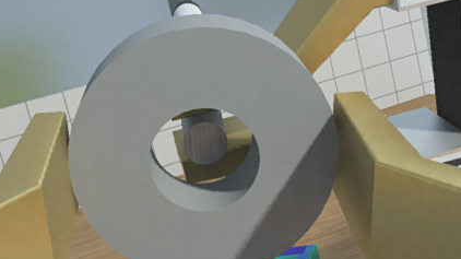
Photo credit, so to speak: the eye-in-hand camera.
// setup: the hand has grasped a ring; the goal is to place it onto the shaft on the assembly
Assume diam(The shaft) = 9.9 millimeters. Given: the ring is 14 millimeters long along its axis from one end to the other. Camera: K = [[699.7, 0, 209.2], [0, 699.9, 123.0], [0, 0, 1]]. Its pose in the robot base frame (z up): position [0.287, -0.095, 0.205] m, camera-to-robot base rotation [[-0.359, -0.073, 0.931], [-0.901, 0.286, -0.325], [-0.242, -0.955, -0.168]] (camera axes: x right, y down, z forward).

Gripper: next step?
It's lined up and straight, so guide it straight on.
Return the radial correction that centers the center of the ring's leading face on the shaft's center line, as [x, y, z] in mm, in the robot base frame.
[0.3, -0.4, -2.4]
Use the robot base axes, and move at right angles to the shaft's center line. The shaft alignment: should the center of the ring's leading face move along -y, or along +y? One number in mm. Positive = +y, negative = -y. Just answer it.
0
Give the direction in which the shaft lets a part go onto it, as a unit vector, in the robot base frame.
[0.92, -0.35, 0.17]
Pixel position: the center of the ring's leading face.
(201, 136)
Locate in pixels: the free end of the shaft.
(205, 143)
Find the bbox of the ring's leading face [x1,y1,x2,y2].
[76, 14, 322, 245]
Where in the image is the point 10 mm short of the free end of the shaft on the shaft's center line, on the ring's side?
(207, 160)
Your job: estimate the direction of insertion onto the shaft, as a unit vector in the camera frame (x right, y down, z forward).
[-0.06, -0.33, 0.94]
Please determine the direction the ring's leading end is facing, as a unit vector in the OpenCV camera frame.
[-0.06, -0.33, 0.94]
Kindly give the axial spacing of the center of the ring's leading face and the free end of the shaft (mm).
2
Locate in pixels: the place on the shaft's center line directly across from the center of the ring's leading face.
(205, 146)
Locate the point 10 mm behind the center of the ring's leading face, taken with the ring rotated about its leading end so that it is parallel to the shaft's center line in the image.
(203, 153)
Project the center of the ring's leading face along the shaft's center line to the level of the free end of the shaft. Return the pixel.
(201, 133)
